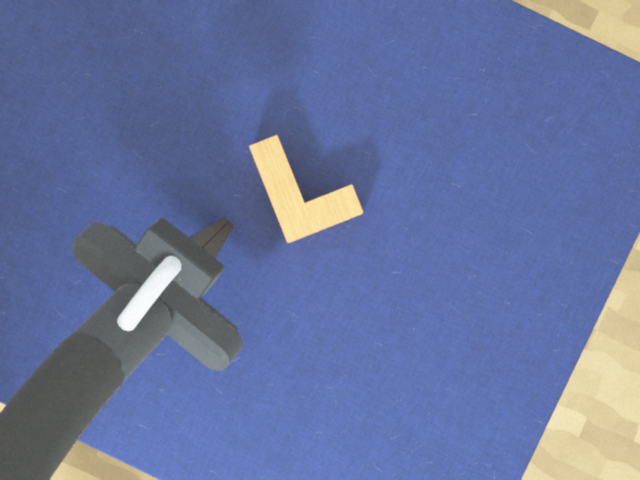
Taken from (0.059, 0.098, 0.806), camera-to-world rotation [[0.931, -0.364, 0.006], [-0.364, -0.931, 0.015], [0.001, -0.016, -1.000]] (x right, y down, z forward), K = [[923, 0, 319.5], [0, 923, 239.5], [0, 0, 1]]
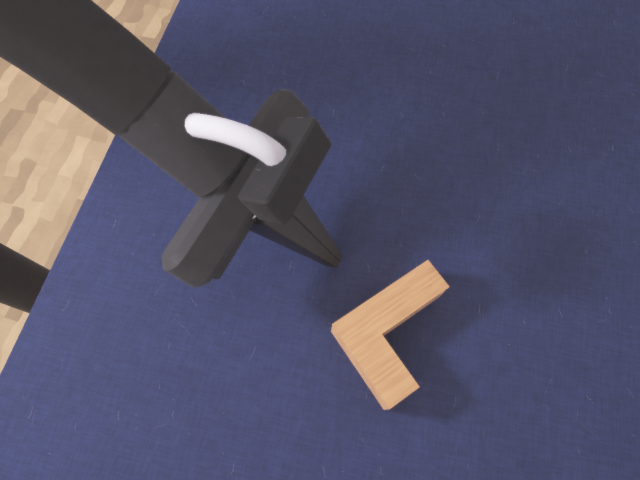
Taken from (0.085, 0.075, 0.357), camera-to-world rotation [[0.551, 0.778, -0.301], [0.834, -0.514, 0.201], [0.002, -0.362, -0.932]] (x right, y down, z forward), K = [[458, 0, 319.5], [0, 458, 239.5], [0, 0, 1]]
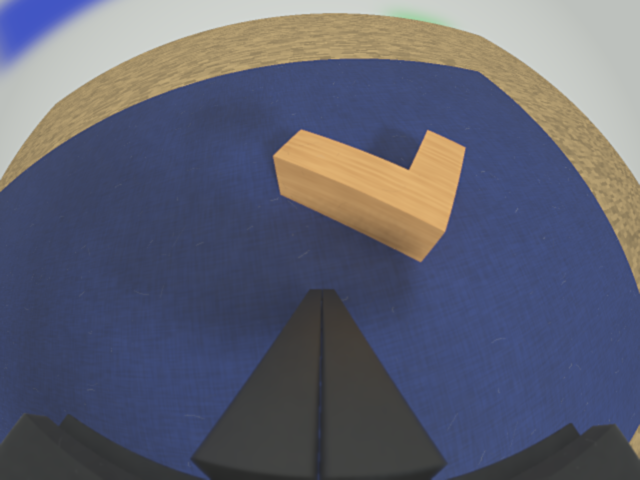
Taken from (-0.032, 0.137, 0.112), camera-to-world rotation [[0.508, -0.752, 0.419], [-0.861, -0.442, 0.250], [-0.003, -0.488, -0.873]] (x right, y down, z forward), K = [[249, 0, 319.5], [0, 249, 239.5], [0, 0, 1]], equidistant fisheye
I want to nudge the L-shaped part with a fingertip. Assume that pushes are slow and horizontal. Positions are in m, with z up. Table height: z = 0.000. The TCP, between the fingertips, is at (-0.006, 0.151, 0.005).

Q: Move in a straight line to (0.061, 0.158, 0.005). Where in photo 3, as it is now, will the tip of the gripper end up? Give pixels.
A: (370, 193)

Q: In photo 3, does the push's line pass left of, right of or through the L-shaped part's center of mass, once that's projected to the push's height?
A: Left of it

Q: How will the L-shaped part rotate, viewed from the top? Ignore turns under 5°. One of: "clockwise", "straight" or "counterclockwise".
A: clockwise

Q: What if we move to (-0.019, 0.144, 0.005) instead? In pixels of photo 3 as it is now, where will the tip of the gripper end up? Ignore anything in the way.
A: (321, 333)
